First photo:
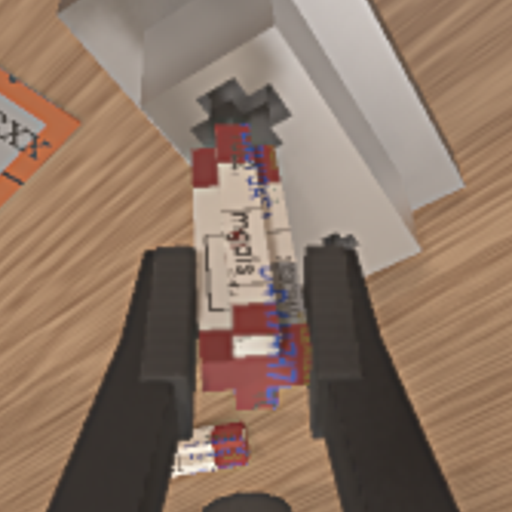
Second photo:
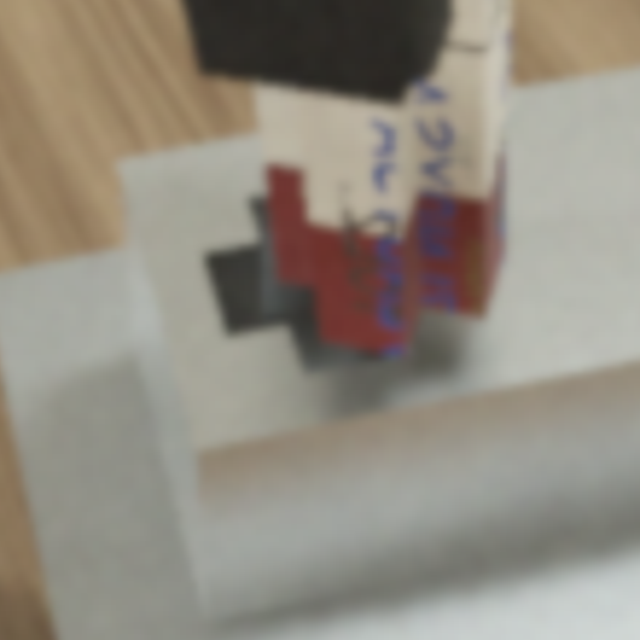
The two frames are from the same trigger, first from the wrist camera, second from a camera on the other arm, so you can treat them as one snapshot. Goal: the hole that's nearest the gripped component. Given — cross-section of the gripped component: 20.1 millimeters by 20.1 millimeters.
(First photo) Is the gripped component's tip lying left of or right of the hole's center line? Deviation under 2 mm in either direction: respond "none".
left
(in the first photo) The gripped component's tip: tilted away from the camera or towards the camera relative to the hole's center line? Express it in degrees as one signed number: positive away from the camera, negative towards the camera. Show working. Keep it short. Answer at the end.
If it were straight, the gripped component would be seen about 39° from end-on
It's seen about 34° from end-on
Its rear end leans 39 - 34 = 5° towards the camera, so its tip points away from the camera
So: 5
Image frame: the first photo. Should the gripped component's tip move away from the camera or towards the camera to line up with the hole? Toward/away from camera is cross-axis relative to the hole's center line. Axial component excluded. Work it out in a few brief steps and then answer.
The first photo: tip at (233, 161), hole at (240, 122)
The second photo: tip at (391, 268), hole at (327, 272)
Let g be the gap along the axis, d the offset away from the first photo's camera, and s the offset to the right in the first photo
s ≈ -2.6 mm
In the first photo it looks 8.9 mm out along the axis: 0.59 g + 0.81 d + 0.01 s = 8.9
In the second photo it looks 0.6 mm out along the axis: 0.63 g - 0.17 d + 0.76 s = 0.6
Solving: g = 5.9 mm, d = 6.7 mm
So: towards
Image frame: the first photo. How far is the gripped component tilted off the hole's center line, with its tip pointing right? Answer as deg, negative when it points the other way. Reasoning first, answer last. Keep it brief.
Tip at (233, 161)
50 mm back along its center line: (249, 304)
If it were straight, that would be at (243, 320)
The difference has a component of 6.8 px right
At about 5.01 px/mm, that's 6.8 / 5.01 = 1.4 mm
Its rear end leans asin(1.4 / 50) = 2° that way, so its tip points left
So: -2
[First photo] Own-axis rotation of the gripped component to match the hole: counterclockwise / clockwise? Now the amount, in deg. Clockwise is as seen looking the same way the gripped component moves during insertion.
32° counterclockwise
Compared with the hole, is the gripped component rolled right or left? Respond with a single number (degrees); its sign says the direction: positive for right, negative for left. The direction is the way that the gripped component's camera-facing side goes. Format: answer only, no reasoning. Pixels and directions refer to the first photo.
32
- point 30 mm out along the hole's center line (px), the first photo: (247, 206)
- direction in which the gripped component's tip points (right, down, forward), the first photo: [-0.09, -0.70, 0.71]
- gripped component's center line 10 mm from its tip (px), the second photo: (388, 194)
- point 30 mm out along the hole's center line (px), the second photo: (334, 52)
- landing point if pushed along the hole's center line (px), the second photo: (388, 307)
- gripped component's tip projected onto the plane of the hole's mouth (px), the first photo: (232, 145)
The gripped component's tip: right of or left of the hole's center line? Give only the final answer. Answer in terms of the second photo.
right
